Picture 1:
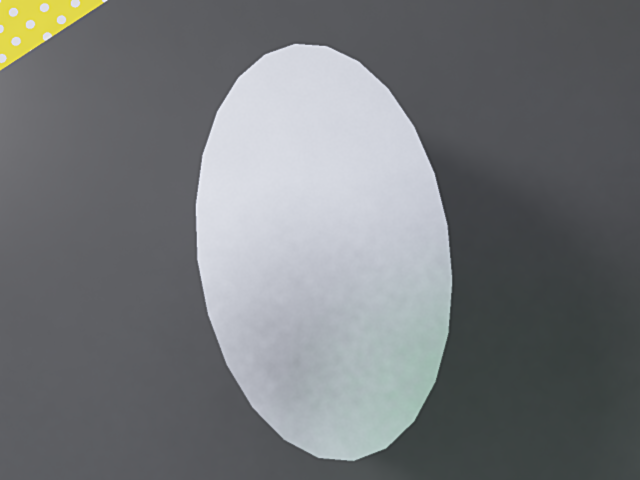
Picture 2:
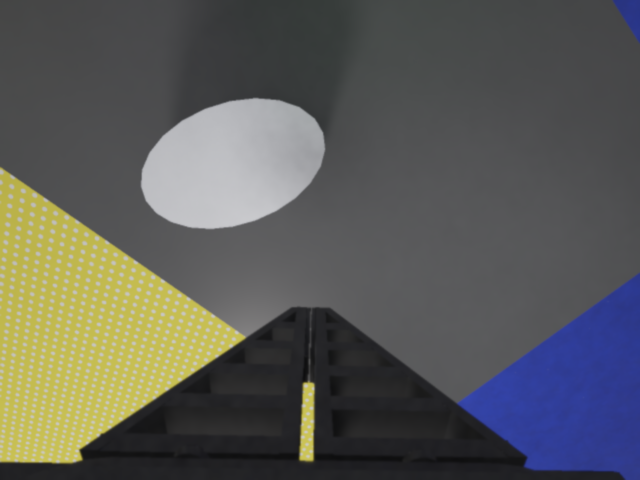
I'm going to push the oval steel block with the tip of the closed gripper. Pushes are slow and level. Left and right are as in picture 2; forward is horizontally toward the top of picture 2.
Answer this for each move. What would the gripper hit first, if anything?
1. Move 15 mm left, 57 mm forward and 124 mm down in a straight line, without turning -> The oval steel block
